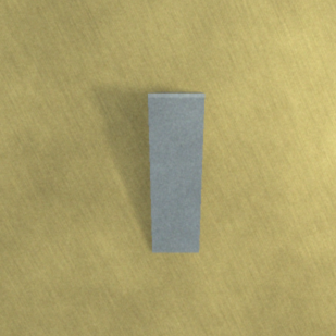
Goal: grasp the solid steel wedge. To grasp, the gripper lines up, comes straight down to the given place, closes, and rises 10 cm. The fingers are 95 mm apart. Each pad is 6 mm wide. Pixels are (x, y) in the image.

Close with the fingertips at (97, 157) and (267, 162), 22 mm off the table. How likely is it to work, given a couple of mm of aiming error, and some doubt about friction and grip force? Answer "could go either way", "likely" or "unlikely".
likely
